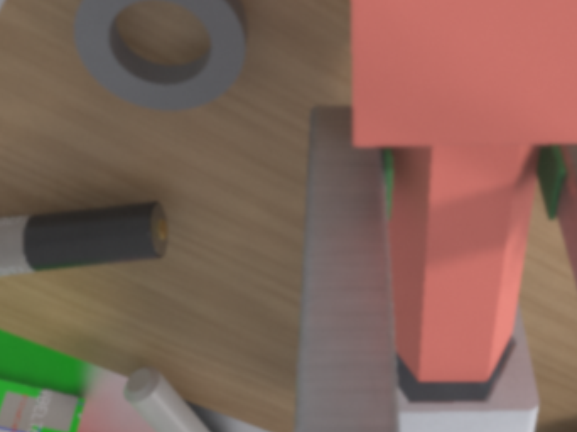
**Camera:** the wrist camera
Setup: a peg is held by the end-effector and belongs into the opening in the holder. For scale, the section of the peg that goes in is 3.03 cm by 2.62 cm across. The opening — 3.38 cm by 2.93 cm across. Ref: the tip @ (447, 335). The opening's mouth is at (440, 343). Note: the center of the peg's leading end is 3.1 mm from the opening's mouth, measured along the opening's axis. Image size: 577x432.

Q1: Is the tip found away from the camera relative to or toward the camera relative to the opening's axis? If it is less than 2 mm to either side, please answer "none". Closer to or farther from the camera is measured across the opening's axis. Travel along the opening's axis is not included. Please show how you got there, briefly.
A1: Tip at (447, 335), opening at (440, 343)
Gap along the axis ≈ 3.1 mm
Pushed straight in, it lands at (446, 343)
Its miss has a component of 0.8 px away from the camera
Scale that way ≈ 3.52 px/mm
Offset = 0.8 / 3.52 = 0.2 mm
=> none

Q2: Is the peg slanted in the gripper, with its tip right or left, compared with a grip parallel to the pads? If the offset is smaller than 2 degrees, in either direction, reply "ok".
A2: ok
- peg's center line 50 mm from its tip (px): (460, 177)
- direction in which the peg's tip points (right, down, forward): [0.02, 0.80, 0.60]
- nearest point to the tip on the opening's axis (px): (441, 335)
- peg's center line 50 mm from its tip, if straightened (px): (458, 177)
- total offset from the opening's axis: 1.3 mm
